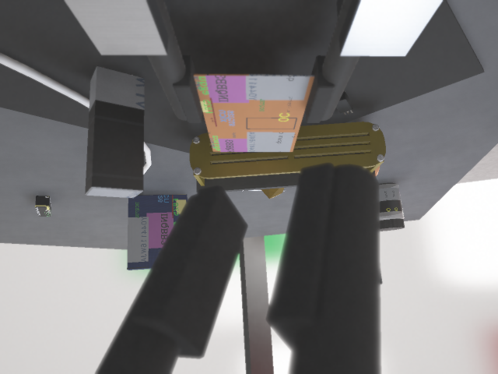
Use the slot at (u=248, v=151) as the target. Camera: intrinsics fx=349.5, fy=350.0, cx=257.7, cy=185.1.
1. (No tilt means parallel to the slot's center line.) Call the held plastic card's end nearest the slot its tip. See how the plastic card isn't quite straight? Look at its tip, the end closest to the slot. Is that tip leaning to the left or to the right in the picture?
Left
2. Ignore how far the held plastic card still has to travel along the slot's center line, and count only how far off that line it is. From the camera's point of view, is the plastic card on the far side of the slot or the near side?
The near side
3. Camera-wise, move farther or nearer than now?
Farther
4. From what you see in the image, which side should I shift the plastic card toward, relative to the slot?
The left
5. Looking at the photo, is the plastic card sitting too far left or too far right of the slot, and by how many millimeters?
Too far right, 3.0 mm
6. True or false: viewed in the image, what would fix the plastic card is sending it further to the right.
False
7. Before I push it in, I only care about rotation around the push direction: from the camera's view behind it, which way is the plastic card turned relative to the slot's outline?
Clockwise
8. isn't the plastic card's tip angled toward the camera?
yes
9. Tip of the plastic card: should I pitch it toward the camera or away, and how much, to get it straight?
Away, 4°
